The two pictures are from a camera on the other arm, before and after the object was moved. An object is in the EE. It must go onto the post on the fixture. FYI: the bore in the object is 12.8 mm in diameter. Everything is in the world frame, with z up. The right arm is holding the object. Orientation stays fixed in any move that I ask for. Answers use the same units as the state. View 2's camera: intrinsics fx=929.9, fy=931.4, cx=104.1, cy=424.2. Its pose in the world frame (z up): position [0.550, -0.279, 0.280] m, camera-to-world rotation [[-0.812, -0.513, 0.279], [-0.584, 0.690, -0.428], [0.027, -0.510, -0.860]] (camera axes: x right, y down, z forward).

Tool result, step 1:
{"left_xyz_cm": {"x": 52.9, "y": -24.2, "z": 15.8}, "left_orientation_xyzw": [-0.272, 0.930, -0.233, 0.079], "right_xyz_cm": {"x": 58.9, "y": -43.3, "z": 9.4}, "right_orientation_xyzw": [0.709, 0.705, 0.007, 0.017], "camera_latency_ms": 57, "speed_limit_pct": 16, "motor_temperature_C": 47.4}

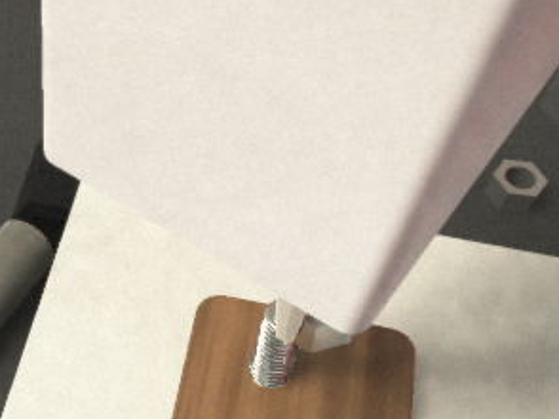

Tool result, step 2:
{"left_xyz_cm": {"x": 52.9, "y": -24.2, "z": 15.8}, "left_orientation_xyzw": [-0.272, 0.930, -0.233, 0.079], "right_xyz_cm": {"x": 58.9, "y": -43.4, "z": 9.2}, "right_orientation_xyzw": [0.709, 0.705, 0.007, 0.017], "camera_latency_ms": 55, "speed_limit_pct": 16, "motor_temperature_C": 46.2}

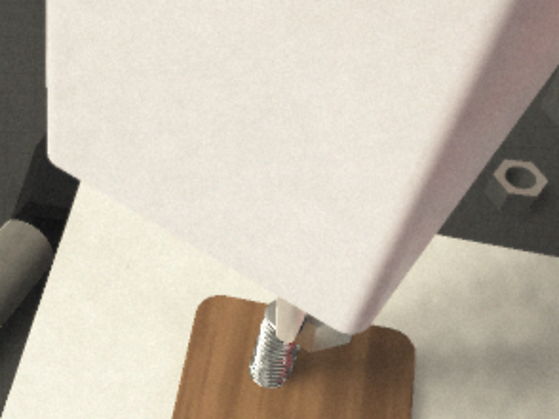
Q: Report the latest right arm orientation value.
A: [0.709, 0.705, 0.007, 0.017]

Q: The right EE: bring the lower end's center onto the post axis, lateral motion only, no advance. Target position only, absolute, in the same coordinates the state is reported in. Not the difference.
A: {"x": 59.6, "y": -43.2, "z": 9.2}
